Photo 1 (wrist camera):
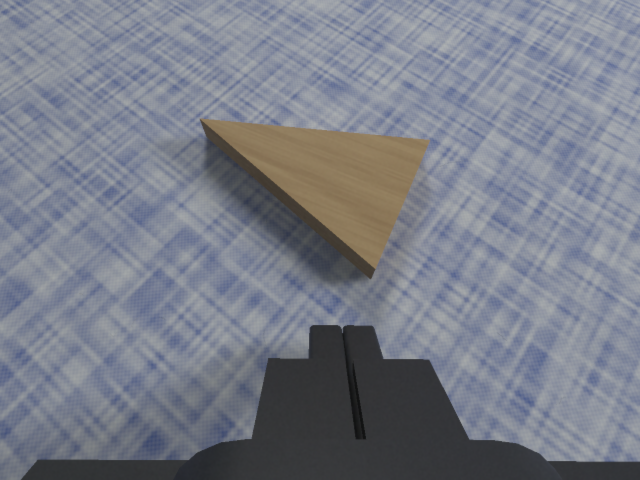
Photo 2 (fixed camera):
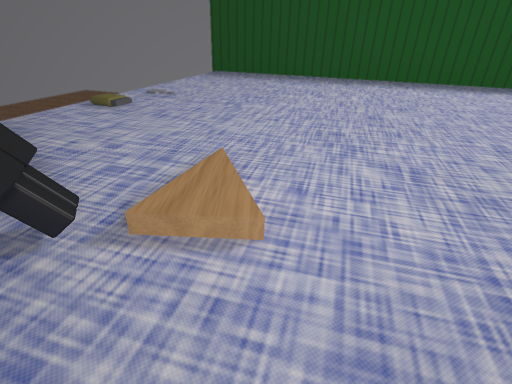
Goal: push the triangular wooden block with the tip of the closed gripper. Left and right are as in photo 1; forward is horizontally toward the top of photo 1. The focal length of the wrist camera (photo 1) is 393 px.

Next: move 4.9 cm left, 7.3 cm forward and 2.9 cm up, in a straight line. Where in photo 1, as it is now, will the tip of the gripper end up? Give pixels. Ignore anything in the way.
(205, 118)

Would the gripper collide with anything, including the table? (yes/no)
no
